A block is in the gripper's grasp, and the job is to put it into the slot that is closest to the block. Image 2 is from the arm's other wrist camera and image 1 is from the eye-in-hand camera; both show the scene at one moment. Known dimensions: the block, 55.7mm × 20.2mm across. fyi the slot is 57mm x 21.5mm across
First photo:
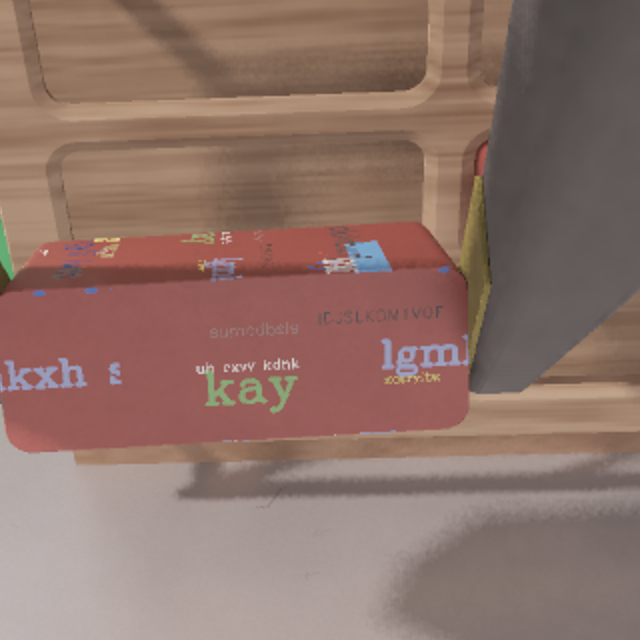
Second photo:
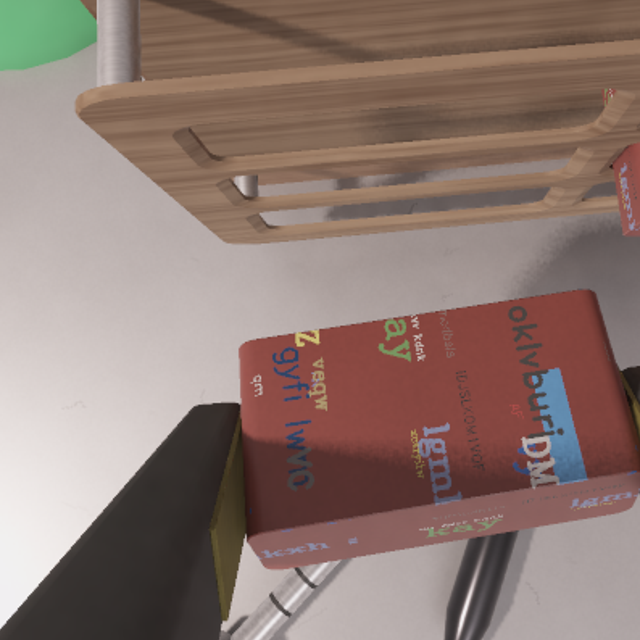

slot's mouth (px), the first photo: (243, 208)
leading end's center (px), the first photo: (235, 302)
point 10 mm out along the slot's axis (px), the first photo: (241, 242)
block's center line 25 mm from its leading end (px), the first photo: (234, 353)
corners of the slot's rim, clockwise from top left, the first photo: (55, 154), (425, 141), (422, 258), (76, 269)
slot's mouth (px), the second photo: (406, 179)
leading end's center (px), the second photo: (420, 342)
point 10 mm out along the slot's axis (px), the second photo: (411, 238)
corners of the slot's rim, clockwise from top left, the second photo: (224, 180), (585, 148), (564, 179), (247, 207)
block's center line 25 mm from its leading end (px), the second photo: (446, 500)
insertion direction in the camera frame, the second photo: [-0.09, -0.96, 0.26]
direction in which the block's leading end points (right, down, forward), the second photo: [-0.15, -0.79, 0.59]
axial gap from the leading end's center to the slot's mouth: 27 mm
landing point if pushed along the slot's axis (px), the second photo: (405, 178)
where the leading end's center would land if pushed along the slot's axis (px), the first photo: (242, 201)

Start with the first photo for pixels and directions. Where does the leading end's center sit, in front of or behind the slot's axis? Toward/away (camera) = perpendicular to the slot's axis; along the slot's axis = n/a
in front

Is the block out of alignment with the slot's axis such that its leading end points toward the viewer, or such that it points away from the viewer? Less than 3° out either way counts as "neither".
away

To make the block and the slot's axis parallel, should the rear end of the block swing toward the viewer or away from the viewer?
away

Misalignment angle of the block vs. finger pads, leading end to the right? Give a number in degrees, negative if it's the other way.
-3.8

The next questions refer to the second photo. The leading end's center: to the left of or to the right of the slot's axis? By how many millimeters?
0 mm
